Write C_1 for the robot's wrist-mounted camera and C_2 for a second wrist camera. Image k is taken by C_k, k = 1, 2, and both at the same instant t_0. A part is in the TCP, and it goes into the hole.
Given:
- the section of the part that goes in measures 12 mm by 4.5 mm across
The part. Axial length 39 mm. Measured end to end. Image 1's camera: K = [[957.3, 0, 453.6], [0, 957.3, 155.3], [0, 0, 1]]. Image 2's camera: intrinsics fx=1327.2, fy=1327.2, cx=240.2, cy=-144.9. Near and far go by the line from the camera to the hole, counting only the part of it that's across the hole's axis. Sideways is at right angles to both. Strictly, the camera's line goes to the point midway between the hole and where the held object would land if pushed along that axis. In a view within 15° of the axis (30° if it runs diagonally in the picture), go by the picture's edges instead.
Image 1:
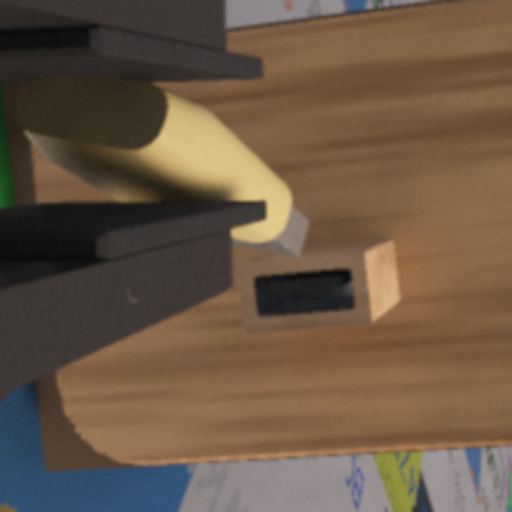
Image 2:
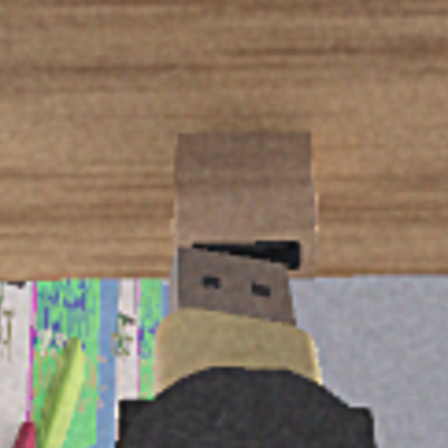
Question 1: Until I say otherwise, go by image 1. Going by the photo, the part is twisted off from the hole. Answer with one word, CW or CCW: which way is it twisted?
CW

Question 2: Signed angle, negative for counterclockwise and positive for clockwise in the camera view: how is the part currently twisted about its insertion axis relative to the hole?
16°

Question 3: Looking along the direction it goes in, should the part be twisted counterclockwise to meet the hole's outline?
Yes.

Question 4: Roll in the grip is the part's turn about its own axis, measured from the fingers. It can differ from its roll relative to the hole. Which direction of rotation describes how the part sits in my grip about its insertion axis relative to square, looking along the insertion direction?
Clockwise

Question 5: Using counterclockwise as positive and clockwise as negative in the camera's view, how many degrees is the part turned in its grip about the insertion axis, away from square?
-11°

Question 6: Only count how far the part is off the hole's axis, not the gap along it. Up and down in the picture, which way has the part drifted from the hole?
Up

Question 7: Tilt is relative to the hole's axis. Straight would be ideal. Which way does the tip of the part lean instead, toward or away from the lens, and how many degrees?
Away from the lens, 9°

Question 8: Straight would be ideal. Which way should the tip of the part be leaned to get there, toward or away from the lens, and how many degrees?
Toward the lens, 9°

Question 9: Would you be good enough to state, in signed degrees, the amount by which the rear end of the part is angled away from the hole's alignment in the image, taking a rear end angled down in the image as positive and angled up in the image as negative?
-17°
